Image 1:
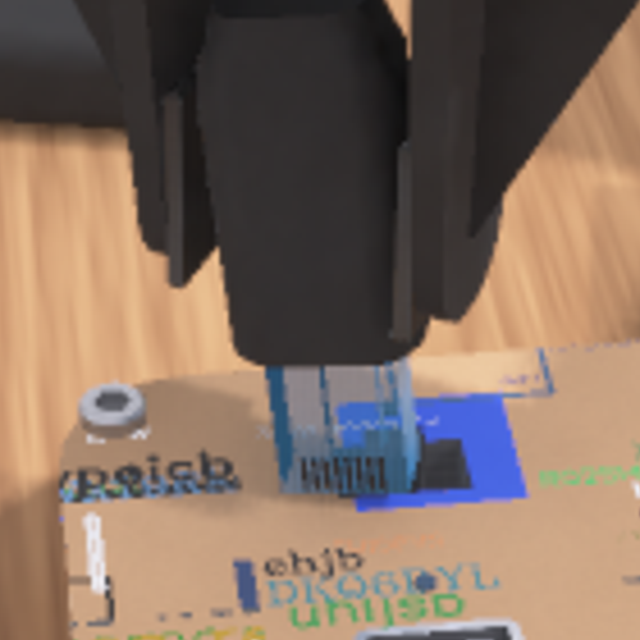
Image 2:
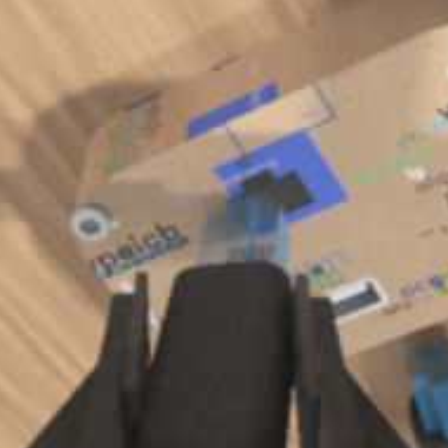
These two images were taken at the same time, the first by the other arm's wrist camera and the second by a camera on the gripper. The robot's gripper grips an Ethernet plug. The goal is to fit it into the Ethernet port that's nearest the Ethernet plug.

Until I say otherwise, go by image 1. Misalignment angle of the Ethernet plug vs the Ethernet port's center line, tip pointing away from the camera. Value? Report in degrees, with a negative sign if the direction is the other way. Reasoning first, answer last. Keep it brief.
If it were straight, the Ethernet plug would be seen about 50° from end-on
It's seen about 58° from end-on
Its tail end leans 58 - 50 = 8° farther from the camera, so its tip points closer to the camera
So: -8
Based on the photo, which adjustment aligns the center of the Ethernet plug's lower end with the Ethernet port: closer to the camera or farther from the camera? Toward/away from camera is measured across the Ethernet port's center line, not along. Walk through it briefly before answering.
Image 1: tip at [351, 475], Ethernet port at [400, 468]
Image 2: tip at [249, 226], Ethernet port at [270, 201]
Let g be the gap along the axis, d the offset away from image 1's camera, and s the offset to the right in image 1
s ≈ -4.5 mm
In image 1 it looks -0.8 mm out along the axis: 0.77 g + 0.64 d + 0.01 s = -0.8
In image 2 it looks 3.5 mm out along the axis: 0.67 g - 0.72 d - 0.21 s = 3.5
Solving: g = 1.1 mm, d = -2.5 mm
So: farther
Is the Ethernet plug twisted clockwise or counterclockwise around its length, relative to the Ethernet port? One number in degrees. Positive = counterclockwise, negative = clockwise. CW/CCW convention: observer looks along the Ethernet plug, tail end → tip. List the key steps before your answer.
Across its tip, its midline runs from [288, 476] to [414, 474]
Matched to the Ethernet port, that would run from [288, 485] to [414, 465]
So it's rolled about 15° clockwise
So: -15
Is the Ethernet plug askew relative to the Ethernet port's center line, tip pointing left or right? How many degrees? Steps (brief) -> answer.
Tip at [351, 475]
30 mm back along its center line: [314, 177]
If it were straight, that would be at [355, 198]
The difference has a component of 41.7 px left
At about 11.92 px/mm, that's 41.7 / 11.92 = 3.5 mm
Its tail end leans asin(3.5 / 30) = 7° that way, so its tip points right
So: right, 7 deg
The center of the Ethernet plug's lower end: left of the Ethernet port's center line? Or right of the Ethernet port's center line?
left
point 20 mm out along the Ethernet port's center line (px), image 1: [406, 289]
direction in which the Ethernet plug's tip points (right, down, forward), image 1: [0.14, 0.79, 0.60]
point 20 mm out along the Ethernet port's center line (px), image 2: [278, 305]
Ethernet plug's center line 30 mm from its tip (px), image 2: [220, 385]
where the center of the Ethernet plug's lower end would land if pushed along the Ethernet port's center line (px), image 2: [248, 221]
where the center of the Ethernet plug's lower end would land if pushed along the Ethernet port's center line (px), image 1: [351, 485]
